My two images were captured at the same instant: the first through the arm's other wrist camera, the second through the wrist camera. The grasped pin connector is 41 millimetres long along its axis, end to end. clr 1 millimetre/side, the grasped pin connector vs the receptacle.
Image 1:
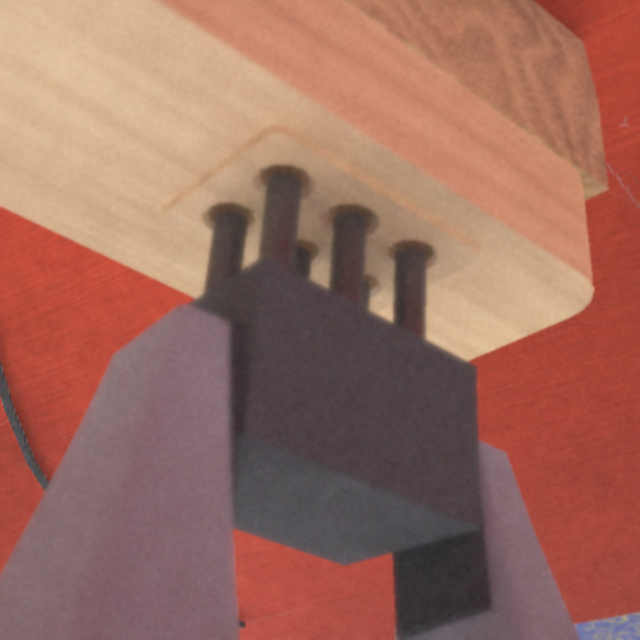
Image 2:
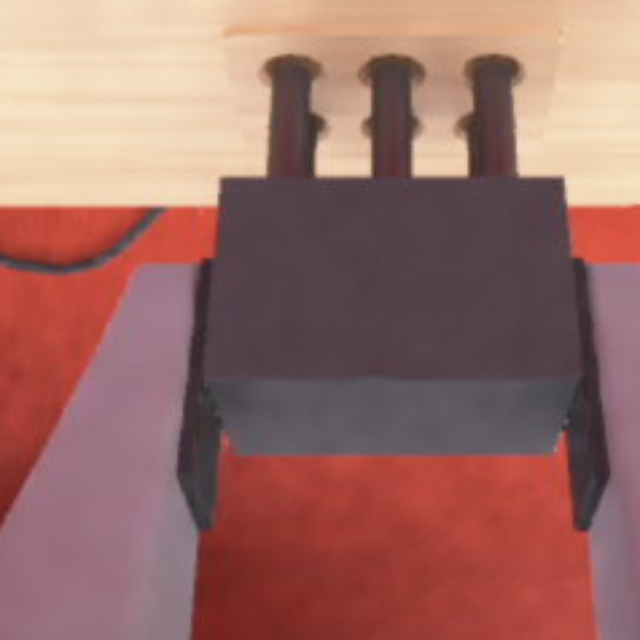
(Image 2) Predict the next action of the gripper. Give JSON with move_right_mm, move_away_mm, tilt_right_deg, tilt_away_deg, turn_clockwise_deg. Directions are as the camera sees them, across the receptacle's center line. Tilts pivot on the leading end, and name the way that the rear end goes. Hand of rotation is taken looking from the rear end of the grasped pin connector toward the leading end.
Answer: {"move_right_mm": 0.0, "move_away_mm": 0.1, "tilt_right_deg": 0, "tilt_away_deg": 0, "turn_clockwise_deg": 0}
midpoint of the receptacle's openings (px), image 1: [322, 238]
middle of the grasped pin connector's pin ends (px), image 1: [322, 239]
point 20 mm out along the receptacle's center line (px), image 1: [312, 360]
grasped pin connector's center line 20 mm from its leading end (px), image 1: [313, 361]
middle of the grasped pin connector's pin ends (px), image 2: [391, 102]
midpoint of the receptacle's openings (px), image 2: [392, 102]
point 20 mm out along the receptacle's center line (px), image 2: [392, 245]
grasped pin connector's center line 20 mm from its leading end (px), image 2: [392, 246]
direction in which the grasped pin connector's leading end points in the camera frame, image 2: [0.00, -0.84, 0.53]
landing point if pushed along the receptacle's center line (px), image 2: [391, 101]
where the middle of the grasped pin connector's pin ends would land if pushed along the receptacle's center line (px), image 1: [322, 238]

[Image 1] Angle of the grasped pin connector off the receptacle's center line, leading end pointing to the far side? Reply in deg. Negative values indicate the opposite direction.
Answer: 0

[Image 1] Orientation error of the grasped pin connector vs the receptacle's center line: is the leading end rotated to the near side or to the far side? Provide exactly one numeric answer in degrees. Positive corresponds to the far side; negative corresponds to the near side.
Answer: 0
